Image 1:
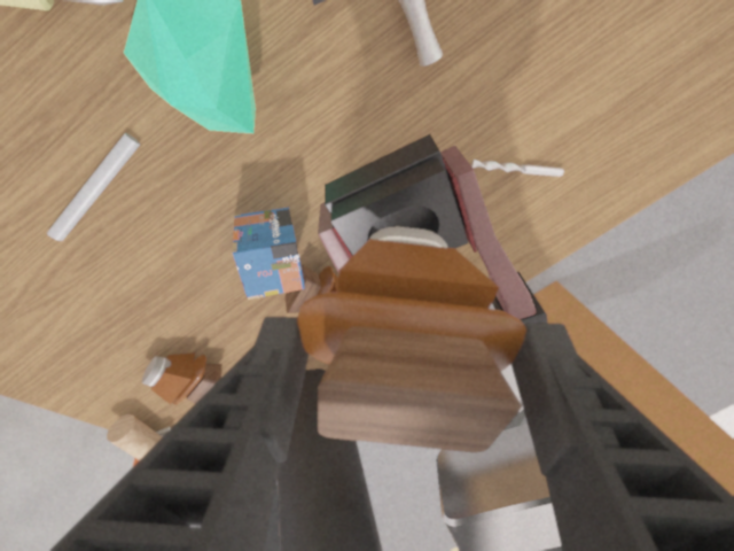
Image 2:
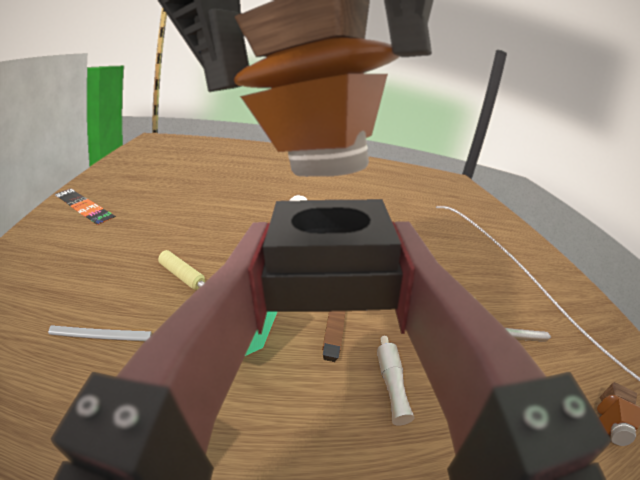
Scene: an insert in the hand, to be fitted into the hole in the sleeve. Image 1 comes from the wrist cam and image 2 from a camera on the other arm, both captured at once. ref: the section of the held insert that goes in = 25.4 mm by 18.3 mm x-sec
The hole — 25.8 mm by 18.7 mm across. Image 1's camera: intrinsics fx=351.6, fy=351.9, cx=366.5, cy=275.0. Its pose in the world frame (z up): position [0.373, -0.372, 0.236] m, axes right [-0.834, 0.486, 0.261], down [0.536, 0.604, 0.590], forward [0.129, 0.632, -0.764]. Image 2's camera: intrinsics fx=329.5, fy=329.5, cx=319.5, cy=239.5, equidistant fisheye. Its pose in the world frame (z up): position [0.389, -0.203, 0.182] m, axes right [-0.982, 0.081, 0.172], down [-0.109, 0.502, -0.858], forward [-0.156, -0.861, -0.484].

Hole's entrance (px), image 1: [403, 233]
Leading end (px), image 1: [406, 251]
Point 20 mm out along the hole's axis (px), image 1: [414, 272]
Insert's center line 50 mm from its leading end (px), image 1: [410, 406]
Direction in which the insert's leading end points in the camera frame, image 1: [0.06, -0.67, 0.74]
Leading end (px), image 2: [329, 168]
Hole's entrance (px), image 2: [330, 219]
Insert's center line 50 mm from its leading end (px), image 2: [303, 12]
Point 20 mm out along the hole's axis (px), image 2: [330, 159]
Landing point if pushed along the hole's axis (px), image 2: [330, 212]
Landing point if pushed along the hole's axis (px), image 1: [398, 222]
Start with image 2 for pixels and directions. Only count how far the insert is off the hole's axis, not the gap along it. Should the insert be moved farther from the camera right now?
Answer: No
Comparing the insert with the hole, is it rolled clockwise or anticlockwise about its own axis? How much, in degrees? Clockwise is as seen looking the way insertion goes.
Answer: Clockwise, 30 degrees
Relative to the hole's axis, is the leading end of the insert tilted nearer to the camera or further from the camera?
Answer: Nearer
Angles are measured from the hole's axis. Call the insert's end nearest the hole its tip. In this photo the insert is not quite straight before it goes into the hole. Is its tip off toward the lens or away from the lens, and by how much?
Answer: Toward the lens, 4°
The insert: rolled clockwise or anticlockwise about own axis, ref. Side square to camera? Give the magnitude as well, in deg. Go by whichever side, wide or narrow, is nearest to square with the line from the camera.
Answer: Clockwise, 31 degrees
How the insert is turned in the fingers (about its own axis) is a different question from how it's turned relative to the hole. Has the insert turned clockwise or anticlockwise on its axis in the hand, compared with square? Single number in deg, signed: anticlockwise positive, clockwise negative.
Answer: -8
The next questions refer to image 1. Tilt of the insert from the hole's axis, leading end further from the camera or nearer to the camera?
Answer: Further
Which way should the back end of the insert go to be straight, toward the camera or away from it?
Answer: Away from the camera, by 4°.
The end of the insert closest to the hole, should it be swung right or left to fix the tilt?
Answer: It should be swung left.
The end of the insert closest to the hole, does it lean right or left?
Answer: It leans right.
